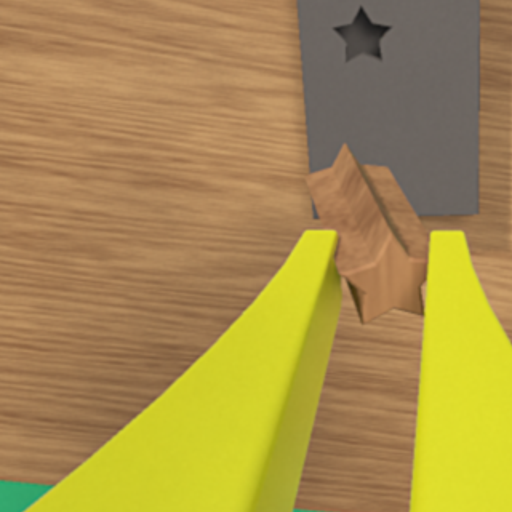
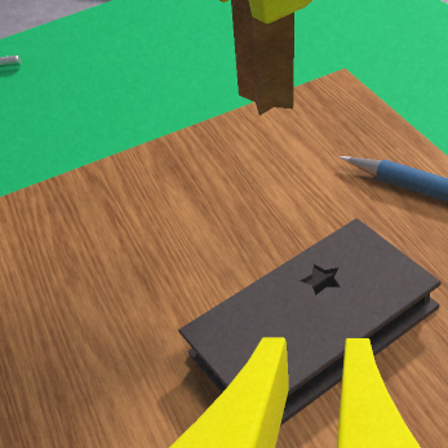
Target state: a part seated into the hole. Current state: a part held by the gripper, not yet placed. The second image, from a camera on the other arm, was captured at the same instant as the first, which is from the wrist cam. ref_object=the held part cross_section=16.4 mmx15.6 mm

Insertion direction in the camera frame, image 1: [-0.03, -0.40, 0.92]
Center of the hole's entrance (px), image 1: (362, 37)
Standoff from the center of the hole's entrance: 84.8 mm
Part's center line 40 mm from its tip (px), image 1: (389, 275)
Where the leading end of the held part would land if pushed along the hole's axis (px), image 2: (304, 289)

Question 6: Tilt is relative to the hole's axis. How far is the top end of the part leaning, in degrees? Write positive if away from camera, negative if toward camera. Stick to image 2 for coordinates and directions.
-11°

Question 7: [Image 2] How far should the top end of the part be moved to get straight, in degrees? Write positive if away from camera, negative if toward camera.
+11°

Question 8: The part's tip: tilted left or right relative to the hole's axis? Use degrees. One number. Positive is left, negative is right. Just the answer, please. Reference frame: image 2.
7

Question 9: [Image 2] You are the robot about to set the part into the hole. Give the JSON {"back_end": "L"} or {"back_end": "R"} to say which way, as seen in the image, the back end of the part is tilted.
{"back_end": "R"}
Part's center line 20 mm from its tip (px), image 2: (267, 37)
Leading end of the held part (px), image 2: (268, 97)
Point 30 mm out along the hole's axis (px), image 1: (357, 65)
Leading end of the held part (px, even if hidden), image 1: (346, 183)
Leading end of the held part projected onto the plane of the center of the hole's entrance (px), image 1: (363, 67)
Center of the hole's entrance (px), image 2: (321, 278)

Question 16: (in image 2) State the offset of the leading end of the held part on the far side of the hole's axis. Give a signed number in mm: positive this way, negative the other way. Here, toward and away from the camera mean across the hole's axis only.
-4.3

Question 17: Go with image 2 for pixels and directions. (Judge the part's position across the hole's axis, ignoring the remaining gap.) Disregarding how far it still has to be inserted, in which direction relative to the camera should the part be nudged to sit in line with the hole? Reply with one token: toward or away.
away
